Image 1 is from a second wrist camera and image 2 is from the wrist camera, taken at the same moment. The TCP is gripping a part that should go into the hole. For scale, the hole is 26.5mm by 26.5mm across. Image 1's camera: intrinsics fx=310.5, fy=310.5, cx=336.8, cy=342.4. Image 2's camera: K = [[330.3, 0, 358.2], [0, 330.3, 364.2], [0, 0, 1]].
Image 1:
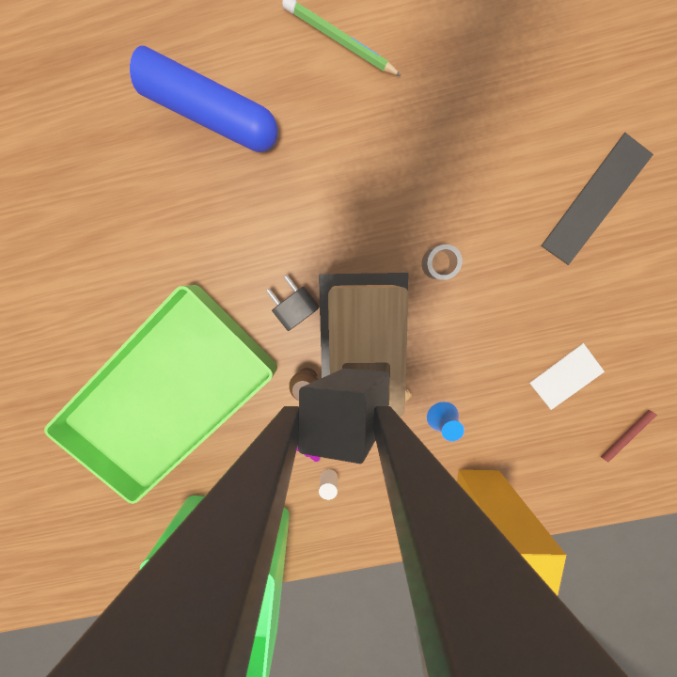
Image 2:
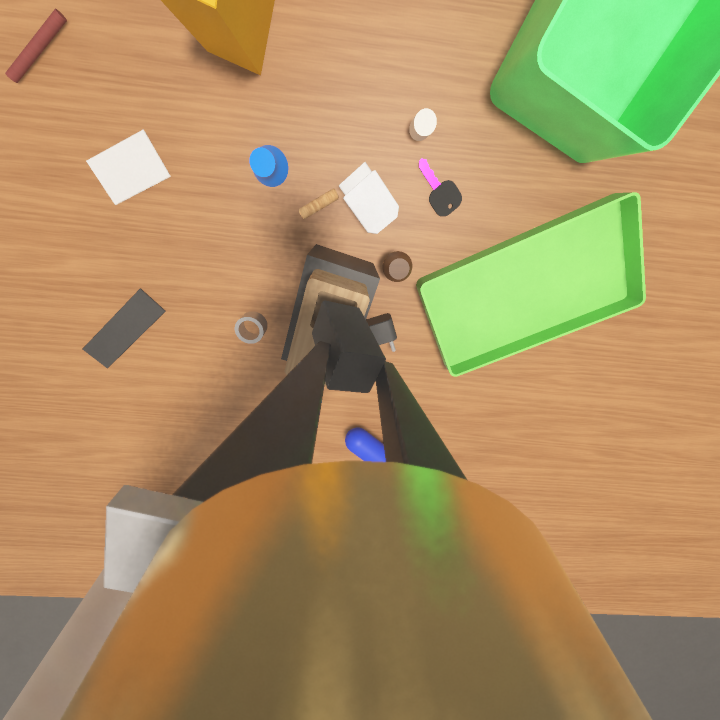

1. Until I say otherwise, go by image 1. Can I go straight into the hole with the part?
No. Tilt the part's rear end 15 degrees right and 13 degrees away from the camera, pivoting on its leading end. Shift the part 2 mm right. Then push it straight in.

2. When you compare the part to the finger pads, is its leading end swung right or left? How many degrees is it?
right, 18 degrees
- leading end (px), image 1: [363, 394]
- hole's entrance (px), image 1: [366, 385]
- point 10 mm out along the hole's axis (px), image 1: [367, 392]
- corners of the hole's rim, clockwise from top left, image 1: [342, 363], [390, 362], [389, 407], [342, 407]
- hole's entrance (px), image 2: [333, 314]
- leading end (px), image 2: [335, 321]
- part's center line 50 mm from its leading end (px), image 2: [355, 371]
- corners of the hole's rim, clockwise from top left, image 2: [319, 290], [358, 302], [346, 337], [309, 327]
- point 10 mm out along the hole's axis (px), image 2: [332, 319]
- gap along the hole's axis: 12 mm
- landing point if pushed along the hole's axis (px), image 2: [336, 315]
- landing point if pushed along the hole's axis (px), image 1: [362, 385]

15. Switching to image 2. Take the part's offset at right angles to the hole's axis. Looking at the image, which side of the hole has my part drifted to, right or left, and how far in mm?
Right, 2 mm

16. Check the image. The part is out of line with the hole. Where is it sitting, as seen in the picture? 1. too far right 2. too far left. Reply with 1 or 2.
1
